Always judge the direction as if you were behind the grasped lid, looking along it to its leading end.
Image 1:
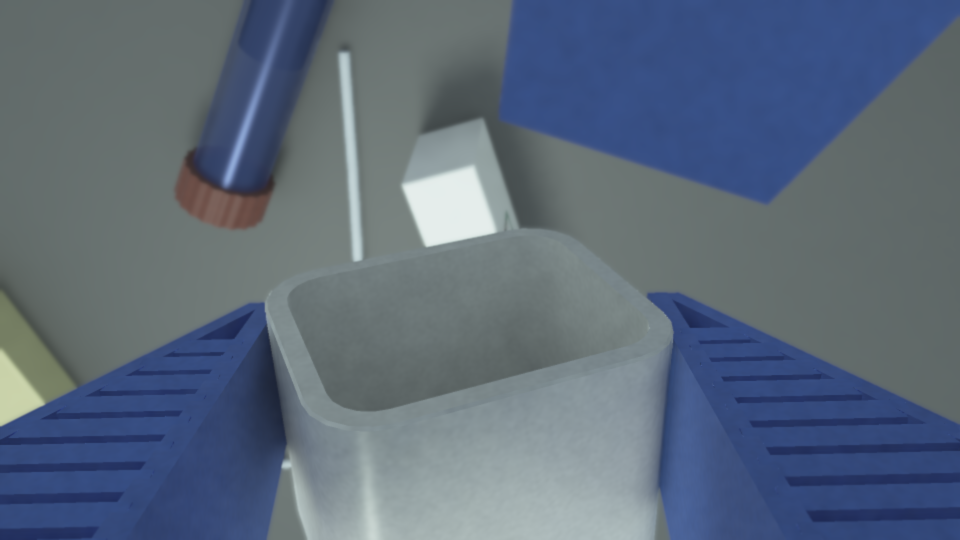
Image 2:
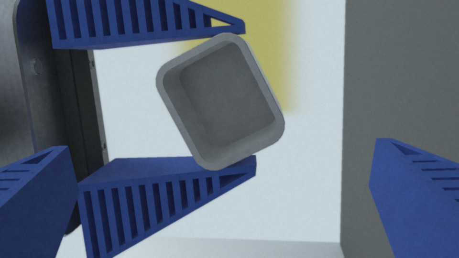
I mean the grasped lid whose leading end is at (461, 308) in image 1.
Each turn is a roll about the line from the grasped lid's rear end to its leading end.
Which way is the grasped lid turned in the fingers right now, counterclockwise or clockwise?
Clockwise
